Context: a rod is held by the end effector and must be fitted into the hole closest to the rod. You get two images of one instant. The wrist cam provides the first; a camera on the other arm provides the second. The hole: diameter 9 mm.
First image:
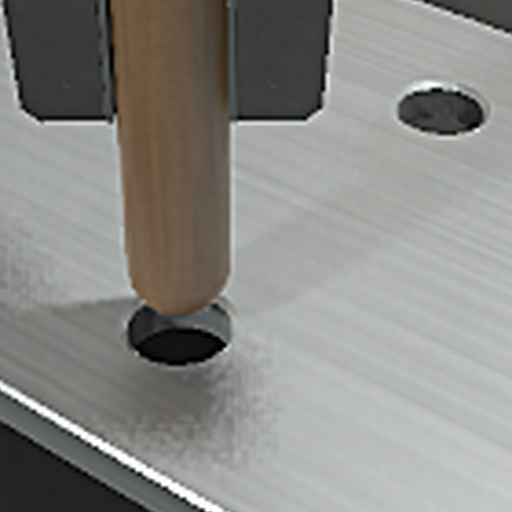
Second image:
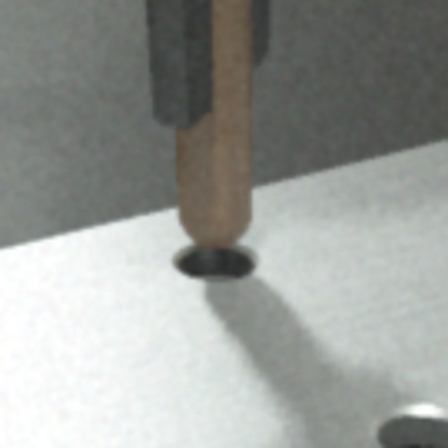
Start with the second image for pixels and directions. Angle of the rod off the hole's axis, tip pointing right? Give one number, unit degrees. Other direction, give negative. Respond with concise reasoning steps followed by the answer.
Tip at (215, 244)
10 mm back along its center line: (214, 167)
If it were straight, that would be at (214, 167)
The difference has a component of 0.3 px right
At about 8.85 px/mm, that's 0.3 / 8.85 = 0.0 mm
Its rear end leans asin(0.0 / 10) = 0° that way
Final answer: 0
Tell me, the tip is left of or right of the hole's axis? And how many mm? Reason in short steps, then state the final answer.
Tip at (215, 244), hole at (215, 261)
Gap along the axis ≈ 2.3 mm
Pushed straight in, it lands at (215, 261)
Its miss has a component of 0.1 px right
Scale that way ≈ 8.7 px/mm
Offset = 0.1 / 8.7 = 0.0 mm
Final answer: 0.0 mm
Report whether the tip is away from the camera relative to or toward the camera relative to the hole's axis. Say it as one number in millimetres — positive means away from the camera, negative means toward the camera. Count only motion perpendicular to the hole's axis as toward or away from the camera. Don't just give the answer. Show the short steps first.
The second image: tip at (215, 244), hole at (215, 261)
The first image: tip at (180, 302), hole at (179, 324)
Let g be the gap along the axis, d the offset away from the second image's camera, and s the offset to the right in the second image
s ≈ 0.0 mm
In the second image it looks 1.9 mm out along the axis: 0.88 g + 0.47 d = 1.9
In the first image it looks 0.1 mm across the axis (right is positive): -0.94 d - 0.35 s = 0.1
Solving: g = 2.2 mm, d = -0.1 mm
Final answer: -0.1
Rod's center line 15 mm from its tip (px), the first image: (174, 154)
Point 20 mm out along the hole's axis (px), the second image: (212, 105)
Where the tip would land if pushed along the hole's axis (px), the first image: (181, 323)
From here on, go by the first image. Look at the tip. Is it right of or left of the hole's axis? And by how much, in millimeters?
Right, 0.1 mm
